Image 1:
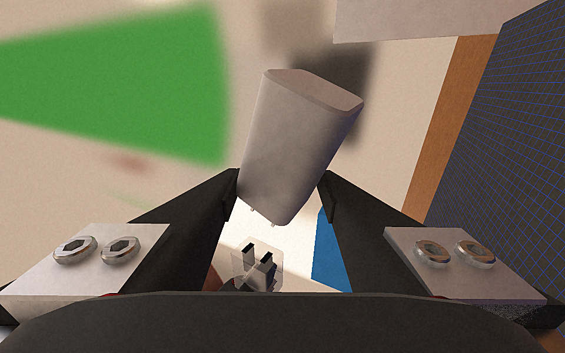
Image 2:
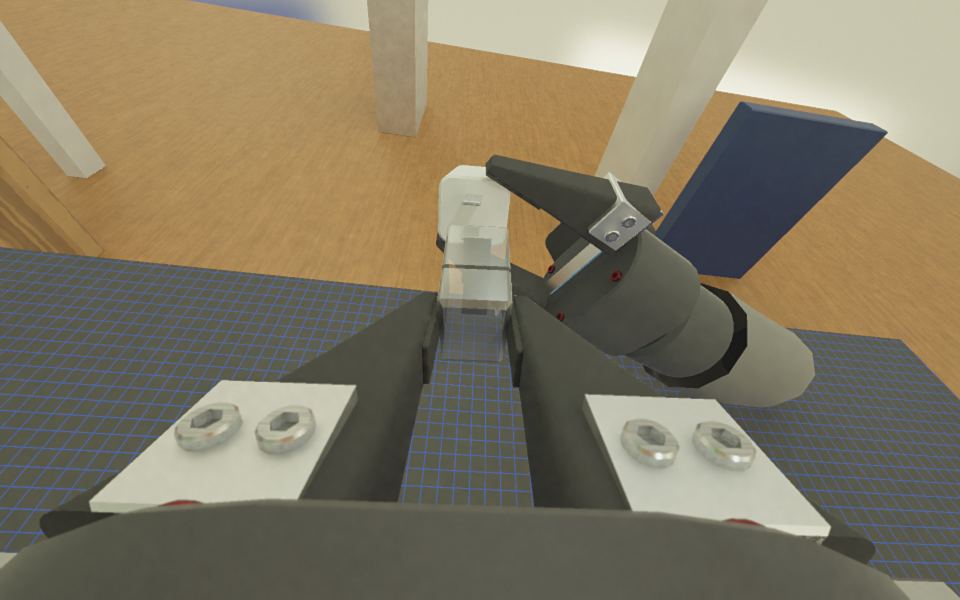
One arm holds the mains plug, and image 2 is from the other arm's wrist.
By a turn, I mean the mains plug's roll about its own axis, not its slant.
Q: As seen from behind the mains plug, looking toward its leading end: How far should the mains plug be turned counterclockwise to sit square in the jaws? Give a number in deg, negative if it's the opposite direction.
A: 32
